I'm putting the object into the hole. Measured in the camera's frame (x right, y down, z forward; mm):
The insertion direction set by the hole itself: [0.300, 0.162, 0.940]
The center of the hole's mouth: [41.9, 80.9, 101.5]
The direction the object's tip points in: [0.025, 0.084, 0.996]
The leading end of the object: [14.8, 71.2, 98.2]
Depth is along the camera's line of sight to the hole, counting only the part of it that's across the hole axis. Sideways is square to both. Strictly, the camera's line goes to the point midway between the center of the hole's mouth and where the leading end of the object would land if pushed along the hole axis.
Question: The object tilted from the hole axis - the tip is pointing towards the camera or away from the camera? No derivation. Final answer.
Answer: towards

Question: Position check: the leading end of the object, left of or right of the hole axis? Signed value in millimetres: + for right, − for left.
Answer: -25.2

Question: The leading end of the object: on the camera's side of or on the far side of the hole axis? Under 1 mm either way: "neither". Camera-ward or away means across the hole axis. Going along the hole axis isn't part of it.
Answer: camera's side

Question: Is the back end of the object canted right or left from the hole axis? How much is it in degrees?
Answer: 16 deg right
